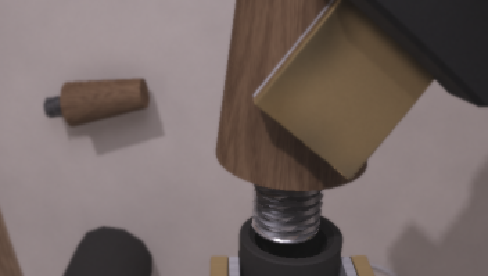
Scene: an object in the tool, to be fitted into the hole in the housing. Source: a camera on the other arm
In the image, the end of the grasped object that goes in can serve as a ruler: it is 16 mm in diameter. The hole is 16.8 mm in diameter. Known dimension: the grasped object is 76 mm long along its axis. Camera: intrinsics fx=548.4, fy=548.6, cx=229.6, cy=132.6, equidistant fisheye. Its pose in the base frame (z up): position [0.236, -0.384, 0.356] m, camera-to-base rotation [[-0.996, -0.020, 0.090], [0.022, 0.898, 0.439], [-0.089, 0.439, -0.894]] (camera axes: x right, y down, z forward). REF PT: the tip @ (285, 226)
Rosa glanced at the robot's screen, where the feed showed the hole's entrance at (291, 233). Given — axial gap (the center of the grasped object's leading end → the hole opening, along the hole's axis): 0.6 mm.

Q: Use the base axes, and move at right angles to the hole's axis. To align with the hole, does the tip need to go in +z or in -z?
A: +z

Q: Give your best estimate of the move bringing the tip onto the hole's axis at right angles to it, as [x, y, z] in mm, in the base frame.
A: [-1.4, -0.1, 2.0]

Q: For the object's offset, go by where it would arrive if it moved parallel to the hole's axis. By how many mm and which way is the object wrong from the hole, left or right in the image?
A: 1.5 mm left

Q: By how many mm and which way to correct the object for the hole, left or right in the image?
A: 1.5 mm right

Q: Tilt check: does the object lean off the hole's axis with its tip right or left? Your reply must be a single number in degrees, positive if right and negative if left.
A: -0.5

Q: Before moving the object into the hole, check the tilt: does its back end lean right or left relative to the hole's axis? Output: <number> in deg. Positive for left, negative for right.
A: -0.5

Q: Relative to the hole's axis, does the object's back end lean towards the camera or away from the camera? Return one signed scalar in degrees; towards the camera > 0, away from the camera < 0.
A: 1.4

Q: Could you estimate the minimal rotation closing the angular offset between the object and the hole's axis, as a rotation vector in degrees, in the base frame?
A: [1, 0, 0]

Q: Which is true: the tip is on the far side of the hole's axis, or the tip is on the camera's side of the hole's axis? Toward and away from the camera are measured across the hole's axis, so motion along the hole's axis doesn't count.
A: far side

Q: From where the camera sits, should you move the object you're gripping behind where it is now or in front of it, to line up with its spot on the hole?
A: In front

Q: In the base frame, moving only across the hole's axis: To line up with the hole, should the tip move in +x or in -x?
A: -x
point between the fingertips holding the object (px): (288, 116)
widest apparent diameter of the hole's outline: 73 px
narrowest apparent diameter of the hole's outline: 39 px
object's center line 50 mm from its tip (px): (302, 7)
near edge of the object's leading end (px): (283, 244)
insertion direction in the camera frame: [-0.02, 0.93, 0.38]
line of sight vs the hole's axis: 57.6 deg
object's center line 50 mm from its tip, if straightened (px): (300, 6)
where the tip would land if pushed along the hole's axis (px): (285, 228)
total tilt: 1.5 deg
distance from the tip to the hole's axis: 2.5 mm
